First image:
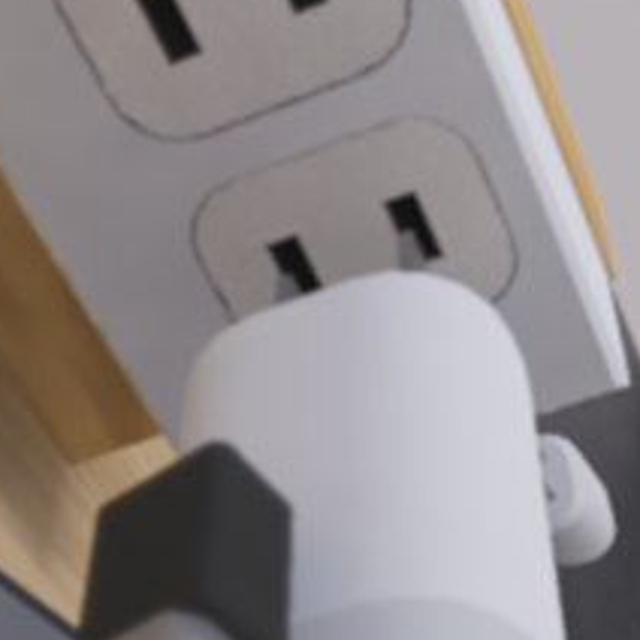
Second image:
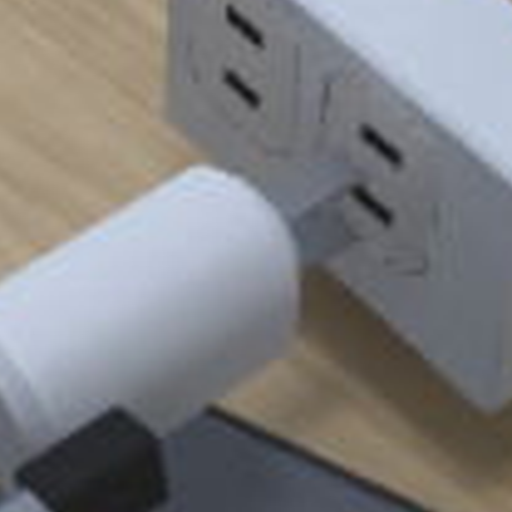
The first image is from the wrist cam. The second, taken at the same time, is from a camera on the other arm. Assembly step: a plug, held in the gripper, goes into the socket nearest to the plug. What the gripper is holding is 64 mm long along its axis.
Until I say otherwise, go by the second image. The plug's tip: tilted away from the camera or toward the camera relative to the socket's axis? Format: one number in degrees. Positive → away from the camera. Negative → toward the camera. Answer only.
+0.1
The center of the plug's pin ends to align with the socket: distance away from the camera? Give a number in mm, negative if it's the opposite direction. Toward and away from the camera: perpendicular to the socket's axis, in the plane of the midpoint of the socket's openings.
0
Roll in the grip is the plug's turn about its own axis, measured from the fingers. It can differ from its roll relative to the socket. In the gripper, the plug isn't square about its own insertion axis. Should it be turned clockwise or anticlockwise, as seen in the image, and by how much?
anticlockwise, 13.2°
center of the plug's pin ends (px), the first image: (355, 277)
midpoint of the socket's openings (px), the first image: (355, 250)
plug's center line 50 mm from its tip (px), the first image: (359, 630)
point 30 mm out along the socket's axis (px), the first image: (356, 431)
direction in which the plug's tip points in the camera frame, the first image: [0.00, -0.65, 0.76]
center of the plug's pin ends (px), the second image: (350, 192)
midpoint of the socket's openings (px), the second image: (376, 176)
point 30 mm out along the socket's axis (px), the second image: (214, 278)
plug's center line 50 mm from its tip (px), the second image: (68, 370)
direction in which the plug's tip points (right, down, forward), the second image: [0.77, -0.50, 0.39]
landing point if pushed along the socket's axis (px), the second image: (376, 176)
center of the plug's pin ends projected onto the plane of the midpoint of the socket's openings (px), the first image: (355, 250)
